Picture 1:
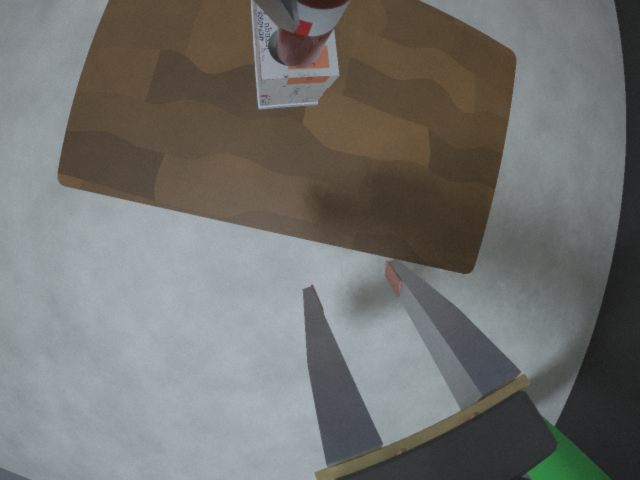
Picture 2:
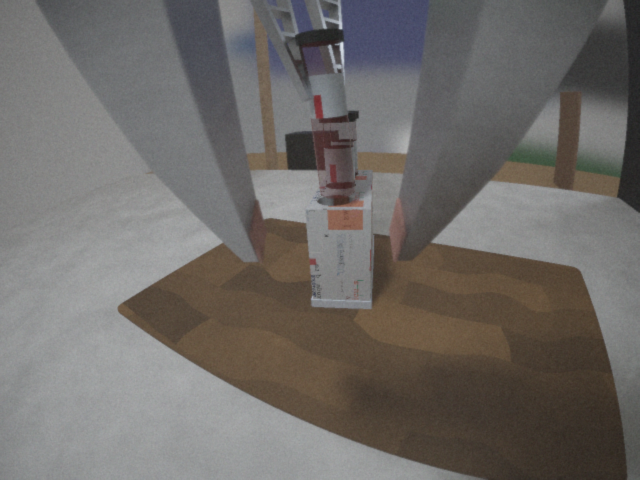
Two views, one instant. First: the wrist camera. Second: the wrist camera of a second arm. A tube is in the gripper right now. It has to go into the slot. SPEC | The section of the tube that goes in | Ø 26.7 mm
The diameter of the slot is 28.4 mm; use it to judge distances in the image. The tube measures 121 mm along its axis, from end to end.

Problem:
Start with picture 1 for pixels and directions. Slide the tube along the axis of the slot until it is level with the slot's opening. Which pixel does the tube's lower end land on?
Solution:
x=296, y=51
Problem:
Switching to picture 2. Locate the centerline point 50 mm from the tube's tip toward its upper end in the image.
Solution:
x=330, y=128
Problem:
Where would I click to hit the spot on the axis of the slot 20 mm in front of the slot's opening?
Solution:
x=333, y=175
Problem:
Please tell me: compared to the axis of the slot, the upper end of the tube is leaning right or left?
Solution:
Left
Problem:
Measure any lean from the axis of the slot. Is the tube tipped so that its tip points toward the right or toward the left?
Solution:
Its tip points toward the right.
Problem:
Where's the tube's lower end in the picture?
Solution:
x=337, y=193
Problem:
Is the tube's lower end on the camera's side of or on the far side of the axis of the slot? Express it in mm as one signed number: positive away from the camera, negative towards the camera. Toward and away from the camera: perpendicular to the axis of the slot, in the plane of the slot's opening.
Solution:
-4.9
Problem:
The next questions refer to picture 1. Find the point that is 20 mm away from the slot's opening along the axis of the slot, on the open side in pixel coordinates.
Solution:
x=294, y=33
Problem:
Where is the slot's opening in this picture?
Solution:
x=290, y=45
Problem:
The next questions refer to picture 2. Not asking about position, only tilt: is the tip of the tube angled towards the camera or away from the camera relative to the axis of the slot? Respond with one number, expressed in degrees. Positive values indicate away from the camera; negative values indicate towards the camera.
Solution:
+4
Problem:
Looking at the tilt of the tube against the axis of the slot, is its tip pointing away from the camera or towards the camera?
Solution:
Away
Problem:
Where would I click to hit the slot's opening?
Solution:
x=334, y=200
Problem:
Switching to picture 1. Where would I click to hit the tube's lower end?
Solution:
x=298, y=47
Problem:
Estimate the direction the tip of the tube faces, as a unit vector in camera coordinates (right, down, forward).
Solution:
[-0.15, -0.26, 0.95]
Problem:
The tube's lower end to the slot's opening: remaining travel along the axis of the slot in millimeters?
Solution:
7.2 mm
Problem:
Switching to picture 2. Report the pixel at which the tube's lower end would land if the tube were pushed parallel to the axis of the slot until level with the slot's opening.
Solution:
x=338, y=201
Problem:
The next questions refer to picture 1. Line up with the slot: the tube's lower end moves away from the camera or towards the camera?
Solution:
Away
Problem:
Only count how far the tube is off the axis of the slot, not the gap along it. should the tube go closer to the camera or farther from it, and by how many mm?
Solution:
farther from the camera, 3.1 mm
